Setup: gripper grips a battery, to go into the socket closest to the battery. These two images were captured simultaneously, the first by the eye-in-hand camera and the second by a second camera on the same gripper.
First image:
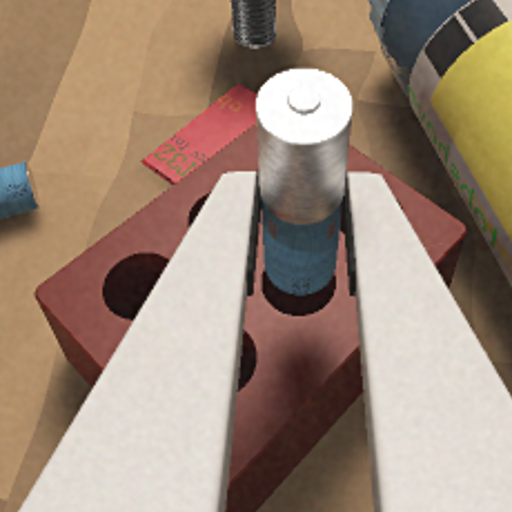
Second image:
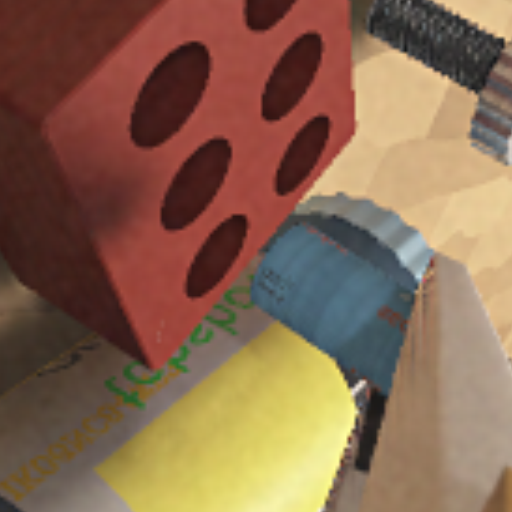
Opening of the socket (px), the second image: [196, 184]
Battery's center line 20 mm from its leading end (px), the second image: [386, 335]

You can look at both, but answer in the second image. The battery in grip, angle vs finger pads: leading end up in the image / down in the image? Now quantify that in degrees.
Up, 1°
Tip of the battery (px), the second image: [281, 263]
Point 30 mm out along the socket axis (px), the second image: [350, 279]
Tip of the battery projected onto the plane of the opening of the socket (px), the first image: [299, 314]
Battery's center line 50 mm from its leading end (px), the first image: [304, 103]
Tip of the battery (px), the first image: [300, 261]

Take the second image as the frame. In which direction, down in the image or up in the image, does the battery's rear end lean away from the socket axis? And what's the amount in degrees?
Down, 2°
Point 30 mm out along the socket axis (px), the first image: [299, 203]

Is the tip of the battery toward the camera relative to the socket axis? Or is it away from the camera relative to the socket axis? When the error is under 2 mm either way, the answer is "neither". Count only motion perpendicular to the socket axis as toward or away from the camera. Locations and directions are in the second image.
Toward
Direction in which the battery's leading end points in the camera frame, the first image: [-0.02, 0.63, 0.78]
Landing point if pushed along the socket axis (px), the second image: [167, 192]
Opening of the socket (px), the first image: [298, 281]

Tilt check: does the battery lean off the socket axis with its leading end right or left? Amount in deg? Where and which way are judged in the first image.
0°
